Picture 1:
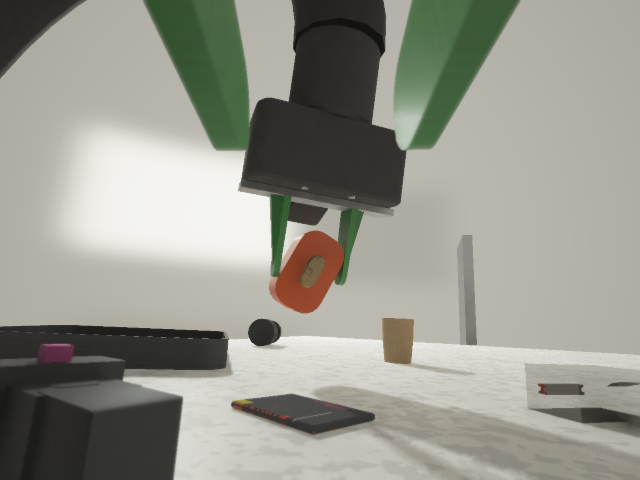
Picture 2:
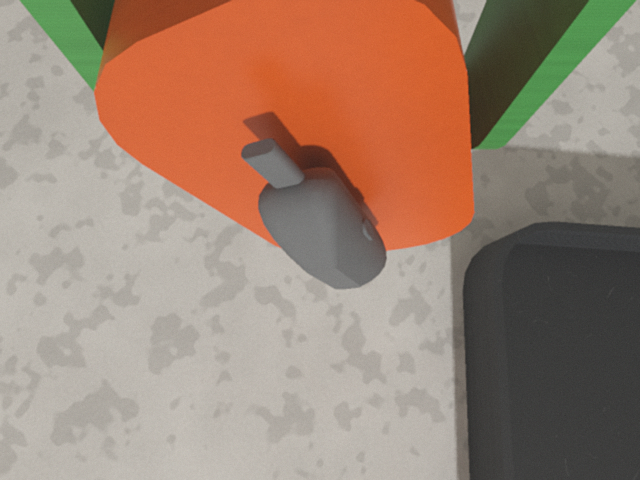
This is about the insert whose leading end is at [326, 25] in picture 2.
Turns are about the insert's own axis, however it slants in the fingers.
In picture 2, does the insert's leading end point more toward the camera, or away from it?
away
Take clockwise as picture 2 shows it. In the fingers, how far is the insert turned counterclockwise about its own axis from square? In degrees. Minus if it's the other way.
+23
